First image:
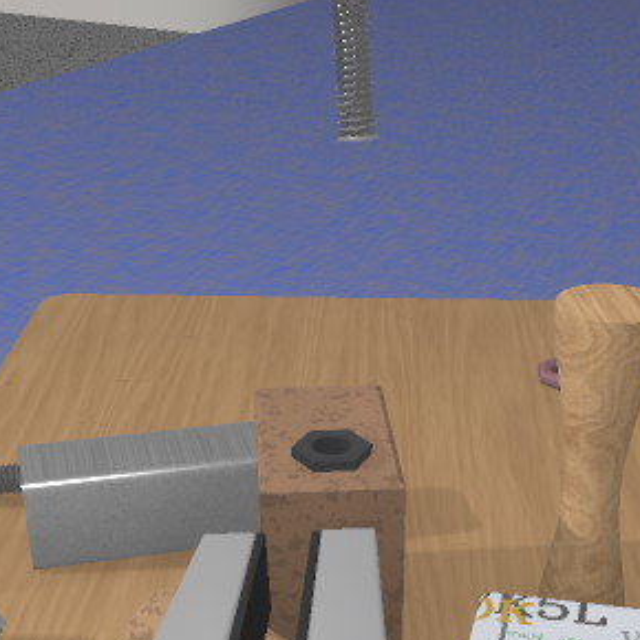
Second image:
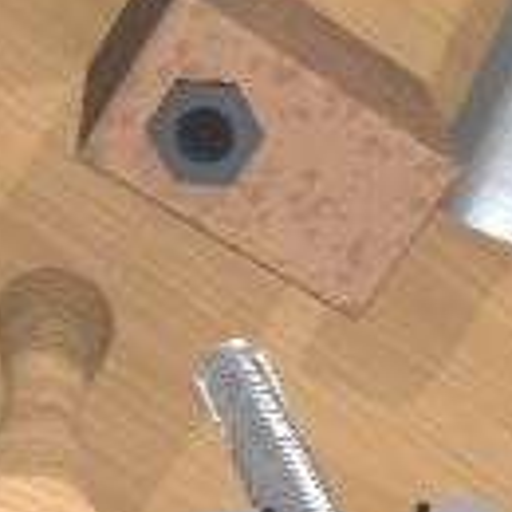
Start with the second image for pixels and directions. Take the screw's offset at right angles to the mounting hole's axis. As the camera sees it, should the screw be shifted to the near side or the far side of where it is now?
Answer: the near side

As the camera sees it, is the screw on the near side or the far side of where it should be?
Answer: the far side

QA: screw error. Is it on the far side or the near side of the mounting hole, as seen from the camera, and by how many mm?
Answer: Far side, 7.6 mm

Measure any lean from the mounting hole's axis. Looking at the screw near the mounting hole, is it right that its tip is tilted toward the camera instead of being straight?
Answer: Yes

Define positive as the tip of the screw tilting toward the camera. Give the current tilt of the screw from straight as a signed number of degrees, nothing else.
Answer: 4

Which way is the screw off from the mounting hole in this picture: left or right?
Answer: right

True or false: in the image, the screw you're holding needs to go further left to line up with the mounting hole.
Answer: True

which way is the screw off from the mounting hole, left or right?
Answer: right

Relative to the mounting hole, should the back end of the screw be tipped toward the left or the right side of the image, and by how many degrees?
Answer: Toward the left side, 10 degrees

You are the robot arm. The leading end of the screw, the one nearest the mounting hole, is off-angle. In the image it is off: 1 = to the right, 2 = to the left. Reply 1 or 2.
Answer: 2
